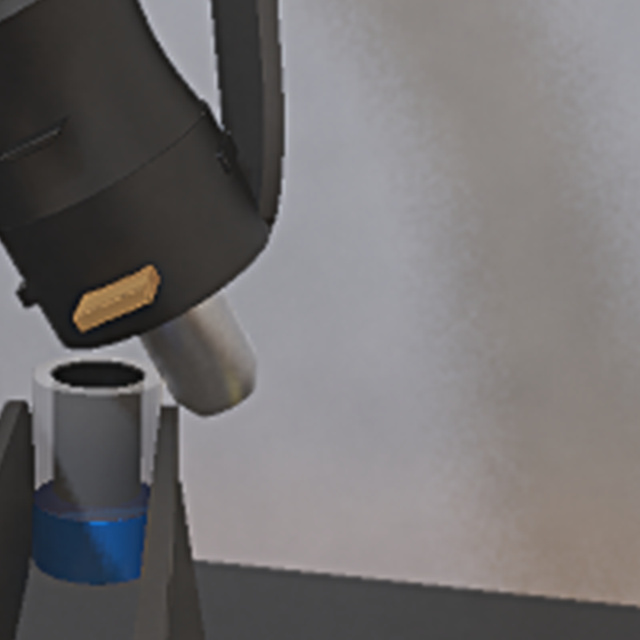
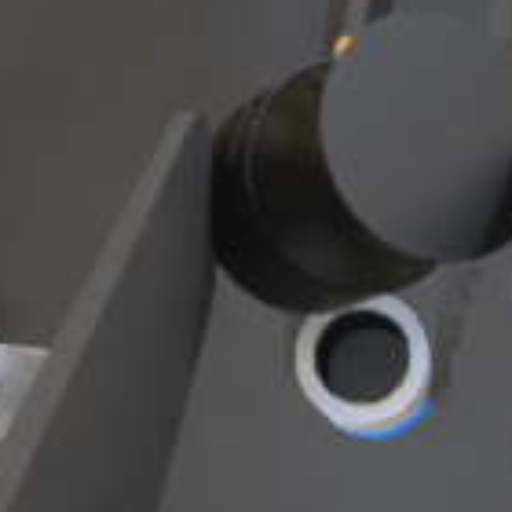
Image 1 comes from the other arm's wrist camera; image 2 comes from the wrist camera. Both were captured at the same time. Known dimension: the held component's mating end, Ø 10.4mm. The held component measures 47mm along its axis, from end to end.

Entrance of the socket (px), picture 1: (97, 374)
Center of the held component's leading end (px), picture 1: (226, 396)
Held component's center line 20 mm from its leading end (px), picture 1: (140, 240)
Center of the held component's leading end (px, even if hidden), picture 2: (255, 226)
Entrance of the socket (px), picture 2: (362, 356)
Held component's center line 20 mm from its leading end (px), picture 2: (324, 192)
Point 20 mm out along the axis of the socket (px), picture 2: (347, 332)
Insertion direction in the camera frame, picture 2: [0.01, 0.23, 0.97]
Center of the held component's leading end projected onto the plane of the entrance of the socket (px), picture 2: (257, 230)
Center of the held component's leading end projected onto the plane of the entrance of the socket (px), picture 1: (225, 414)
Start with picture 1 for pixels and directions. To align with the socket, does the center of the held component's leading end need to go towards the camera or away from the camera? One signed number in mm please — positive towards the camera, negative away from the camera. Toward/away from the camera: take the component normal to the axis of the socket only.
-13.3
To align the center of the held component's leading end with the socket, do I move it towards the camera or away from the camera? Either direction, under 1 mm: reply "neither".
Away
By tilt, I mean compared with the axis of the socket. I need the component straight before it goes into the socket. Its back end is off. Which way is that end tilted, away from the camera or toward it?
Toward the camera.
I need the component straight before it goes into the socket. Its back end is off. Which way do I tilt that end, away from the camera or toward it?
Away from the camera.
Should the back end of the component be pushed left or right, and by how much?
Right, 29°
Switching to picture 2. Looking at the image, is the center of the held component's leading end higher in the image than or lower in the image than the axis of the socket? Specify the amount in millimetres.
15.2 mm higher
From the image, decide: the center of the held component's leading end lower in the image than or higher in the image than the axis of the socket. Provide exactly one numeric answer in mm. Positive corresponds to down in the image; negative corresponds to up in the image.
-15.2
